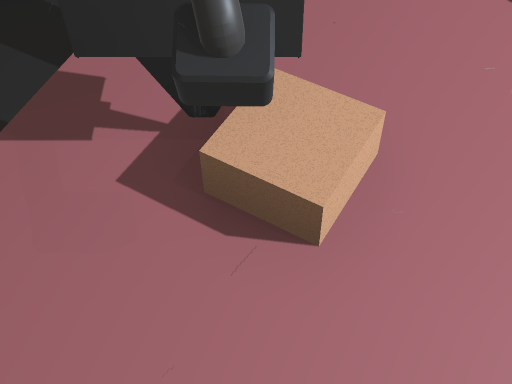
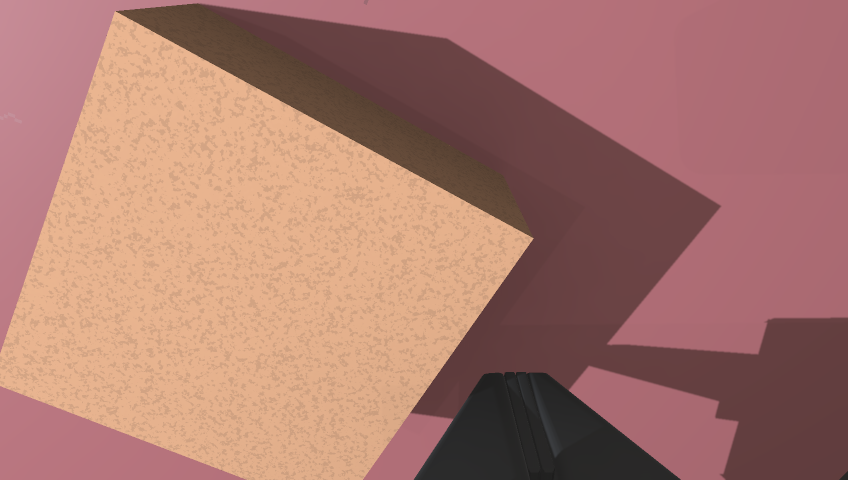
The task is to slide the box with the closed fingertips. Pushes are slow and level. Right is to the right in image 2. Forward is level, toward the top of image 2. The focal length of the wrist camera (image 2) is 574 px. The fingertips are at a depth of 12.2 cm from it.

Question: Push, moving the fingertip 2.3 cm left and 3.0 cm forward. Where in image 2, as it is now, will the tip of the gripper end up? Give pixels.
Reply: (402, 254)

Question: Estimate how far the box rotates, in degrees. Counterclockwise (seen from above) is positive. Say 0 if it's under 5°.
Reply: 16

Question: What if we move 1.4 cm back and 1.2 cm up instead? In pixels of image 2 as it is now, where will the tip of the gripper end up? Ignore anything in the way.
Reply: (519, 469)

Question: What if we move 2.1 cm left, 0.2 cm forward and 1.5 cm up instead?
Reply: (417, 425)

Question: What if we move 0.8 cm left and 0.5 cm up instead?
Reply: (477, 394)

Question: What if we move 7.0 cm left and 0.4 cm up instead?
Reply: (170, 397)
